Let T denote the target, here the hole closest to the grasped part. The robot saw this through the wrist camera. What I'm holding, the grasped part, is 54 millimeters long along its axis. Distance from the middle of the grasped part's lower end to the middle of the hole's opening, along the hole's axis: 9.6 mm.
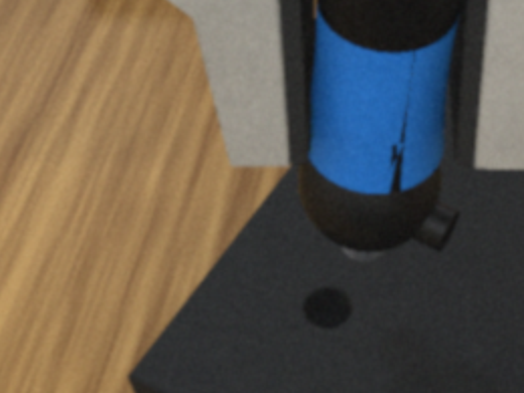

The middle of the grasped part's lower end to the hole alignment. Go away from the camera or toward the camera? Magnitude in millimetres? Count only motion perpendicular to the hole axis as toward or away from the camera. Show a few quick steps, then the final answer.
Lower end at (363, 242), hole at (328, 307)
Gap along the axis ≈ 9.6 mm
Pushed straight in, it lands at (363, 282)
Its miss has a component of 23.1 px away from the camera
Scale that way ≈ 6.21 px/mm
Offset = 23.1 / 6.21 = 3.7 mm
Final answer: toward, 3.7 mm

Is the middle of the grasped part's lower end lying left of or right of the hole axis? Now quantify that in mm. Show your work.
Lower end at (363, 242), hole at (328, 307)
Gap along the axis ≈ 9.6 mm
Pushed straight in, it lands at (363, 282)
Its miss has a component of 36.6 px right
Scale that way ≈ 7.33 px/mm
Offset = 36.6 / 7.33 = 5.0 mm
Final answer: right, 5.0 mm

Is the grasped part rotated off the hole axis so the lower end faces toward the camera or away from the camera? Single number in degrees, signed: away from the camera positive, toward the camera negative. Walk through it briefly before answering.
If it were straight, the grasped part would be seen about 35° from end-on
It's seen about 34° from end-on
Its tail end leans 35 - 34 = 1° toward the camera, so its lower end points away from the camera
Final answer: 1

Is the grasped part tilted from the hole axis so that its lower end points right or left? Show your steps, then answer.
Lower end at (363, 242)
30 mm back along its center line: (379, 85)
If it were straight, that would be at (360, 80)
The difference has a component of 18.4 px right
At about 9.44 px/mm, that's 18.4 / 9.44 = 1.9 mm
Its tail end leans asin(1.9 / 30) = 4° that way, so its lower end points left
Final answer: left
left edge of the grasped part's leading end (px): (339, 242)
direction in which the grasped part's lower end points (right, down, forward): [-0.07, 0.56, 0.83]
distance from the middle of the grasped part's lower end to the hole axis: 6.2 mm
